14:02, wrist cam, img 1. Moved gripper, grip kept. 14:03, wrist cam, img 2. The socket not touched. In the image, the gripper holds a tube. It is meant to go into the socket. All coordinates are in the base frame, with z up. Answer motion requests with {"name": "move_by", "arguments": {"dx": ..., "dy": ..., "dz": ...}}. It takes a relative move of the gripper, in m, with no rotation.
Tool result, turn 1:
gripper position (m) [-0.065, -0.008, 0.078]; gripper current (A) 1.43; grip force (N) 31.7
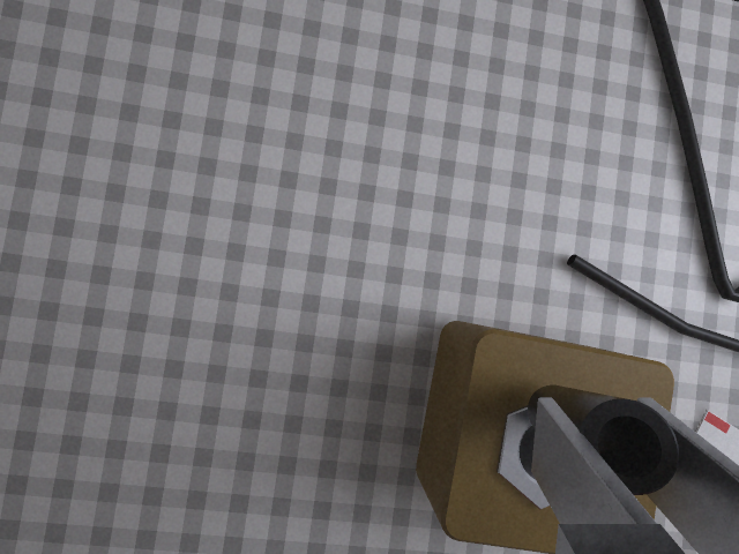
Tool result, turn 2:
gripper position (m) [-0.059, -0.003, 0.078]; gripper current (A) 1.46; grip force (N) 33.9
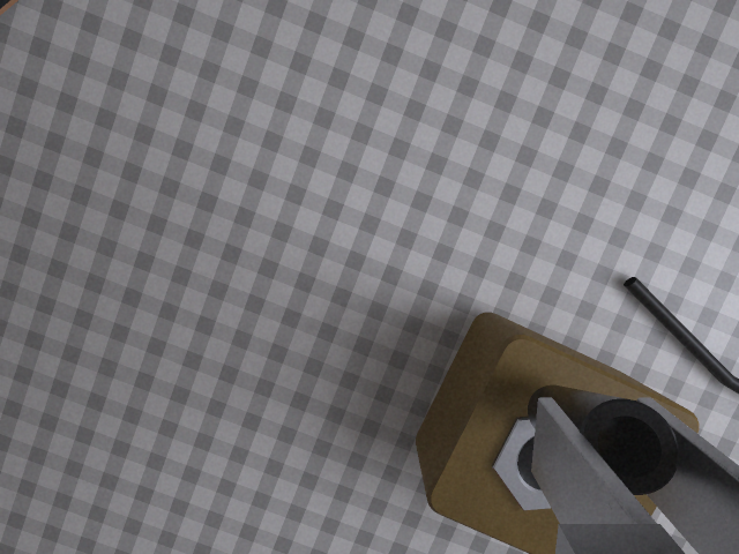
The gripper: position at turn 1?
[-0.065, -0.008, 0.078]

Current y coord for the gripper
-0.003 m

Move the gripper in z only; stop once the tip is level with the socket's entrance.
{"name": "move_by", "arguments": {"dx": 0.000, "dy": 0.000, "dz": -0.005}}

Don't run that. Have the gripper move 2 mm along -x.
{"name": "move_by", "arguments": {"dx": -0.002, "dy": 0.000, "dz": 0.000}}
